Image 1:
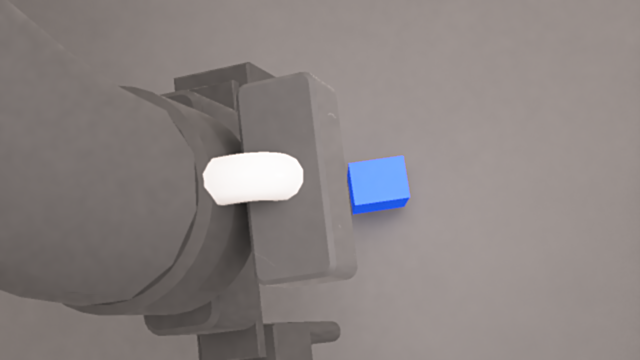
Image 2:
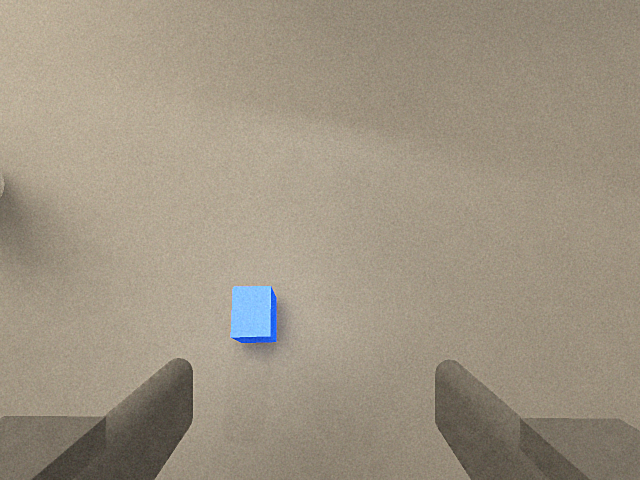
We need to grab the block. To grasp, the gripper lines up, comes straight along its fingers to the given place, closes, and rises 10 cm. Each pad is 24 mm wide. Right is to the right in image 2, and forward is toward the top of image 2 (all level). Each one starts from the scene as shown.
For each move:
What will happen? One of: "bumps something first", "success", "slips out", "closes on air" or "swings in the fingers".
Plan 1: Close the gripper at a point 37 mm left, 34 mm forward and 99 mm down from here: closes on air
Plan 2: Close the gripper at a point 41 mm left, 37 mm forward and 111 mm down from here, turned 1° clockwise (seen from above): success
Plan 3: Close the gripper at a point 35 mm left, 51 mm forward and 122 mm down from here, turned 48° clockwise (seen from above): success
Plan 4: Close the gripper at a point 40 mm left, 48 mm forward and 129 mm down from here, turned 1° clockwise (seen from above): success
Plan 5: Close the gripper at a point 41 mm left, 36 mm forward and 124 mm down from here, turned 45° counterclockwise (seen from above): success
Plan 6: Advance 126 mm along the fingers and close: bumps something first
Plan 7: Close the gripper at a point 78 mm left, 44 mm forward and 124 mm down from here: bumps something first
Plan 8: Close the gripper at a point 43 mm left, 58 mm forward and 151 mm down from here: bumps something first
